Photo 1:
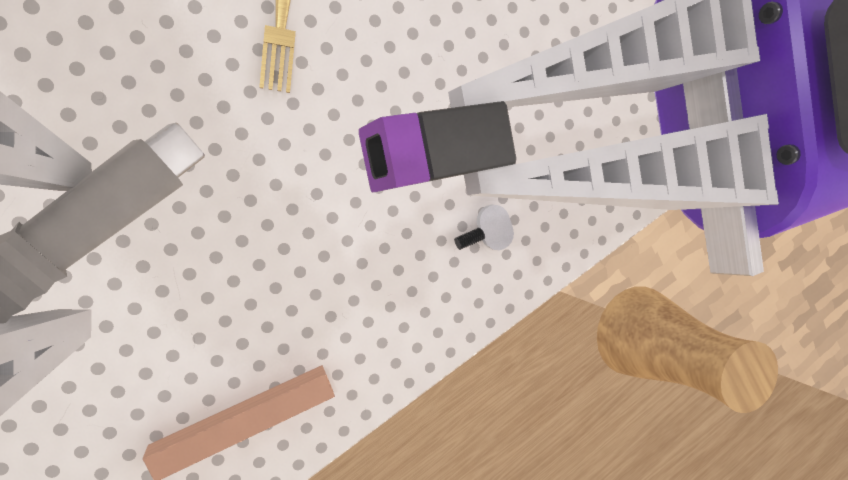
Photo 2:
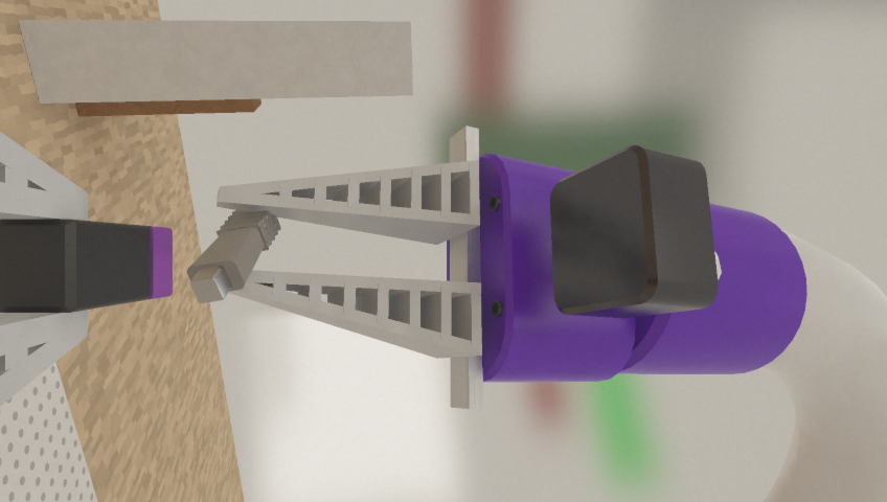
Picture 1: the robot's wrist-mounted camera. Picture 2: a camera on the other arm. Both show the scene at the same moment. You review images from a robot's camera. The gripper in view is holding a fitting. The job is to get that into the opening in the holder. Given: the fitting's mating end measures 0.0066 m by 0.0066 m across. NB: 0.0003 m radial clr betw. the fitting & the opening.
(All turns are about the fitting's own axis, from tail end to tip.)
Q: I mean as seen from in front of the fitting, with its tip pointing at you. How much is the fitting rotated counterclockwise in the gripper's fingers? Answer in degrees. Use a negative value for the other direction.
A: +10.0

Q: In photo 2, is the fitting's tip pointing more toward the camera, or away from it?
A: Toward
